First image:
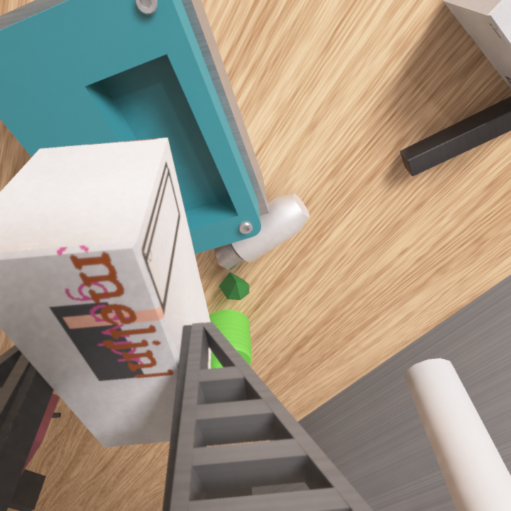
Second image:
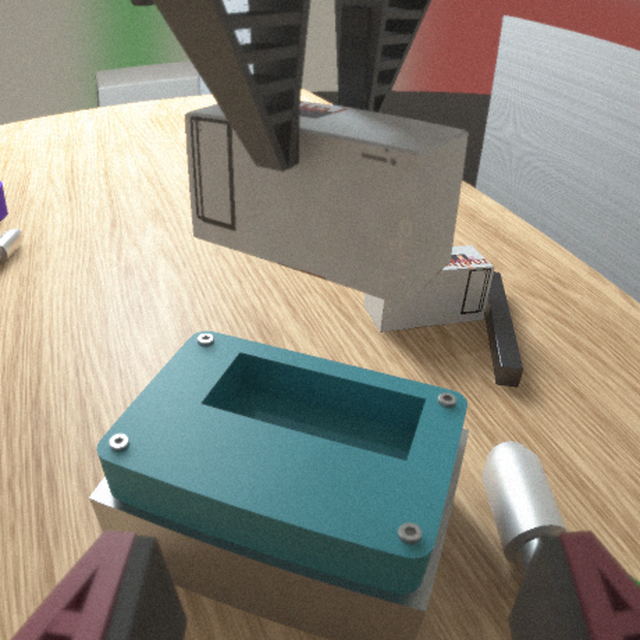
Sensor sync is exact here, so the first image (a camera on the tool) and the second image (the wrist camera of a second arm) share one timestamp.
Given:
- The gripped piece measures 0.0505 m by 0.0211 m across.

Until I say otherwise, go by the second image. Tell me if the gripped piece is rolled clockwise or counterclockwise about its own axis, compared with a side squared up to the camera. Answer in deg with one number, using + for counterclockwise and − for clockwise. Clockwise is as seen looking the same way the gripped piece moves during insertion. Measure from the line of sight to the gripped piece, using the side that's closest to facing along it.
-33
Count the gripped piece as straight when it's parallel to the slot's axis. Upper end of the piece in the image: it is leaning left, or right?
left
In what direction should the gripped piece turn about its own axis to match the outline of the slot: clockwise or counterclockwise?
Counterclockwise
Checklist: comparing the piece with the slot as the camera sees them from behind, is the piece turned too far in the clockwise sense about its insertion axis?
Yes
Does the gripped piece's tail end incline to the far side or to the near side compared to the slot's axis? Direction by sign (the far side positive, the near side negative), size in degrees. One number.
1
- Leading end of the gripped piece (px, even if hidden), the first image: (145, 256)
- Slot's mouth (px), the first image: (172, 160)
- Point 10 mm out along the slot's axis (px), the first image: (169, 177)
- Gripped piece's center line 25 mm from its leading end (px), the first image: (118, 359)
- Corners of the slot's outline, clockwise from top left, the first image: (84, 86), (166, 53), (238, 215), (177, 234)
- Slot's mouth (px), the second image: (315, 401)
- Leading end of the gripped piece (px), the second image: (317, 249)
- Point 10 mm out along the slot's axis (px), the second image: (316, 370)
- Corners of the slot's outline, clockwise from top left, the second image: (239, 352), (426, 398), (406, 460), (200, 403)
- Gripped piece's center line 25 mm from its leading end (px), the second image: (320, 131)
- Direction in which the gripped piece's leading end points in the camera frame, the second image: [-0.04, 0.78, 0.62]
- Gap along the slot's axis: 42.7 mm
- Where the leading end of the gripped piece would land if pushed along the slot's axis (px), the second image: (310, 404)
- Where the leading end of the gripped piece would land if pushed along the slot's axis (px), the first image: (167, 159)
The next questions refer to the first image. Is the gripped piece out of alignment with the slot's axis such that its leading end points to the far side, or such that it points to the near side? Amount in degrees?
Far side, 1°
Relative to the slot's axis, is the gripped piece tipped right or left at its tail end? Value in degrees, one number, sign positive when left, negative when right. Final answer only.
1
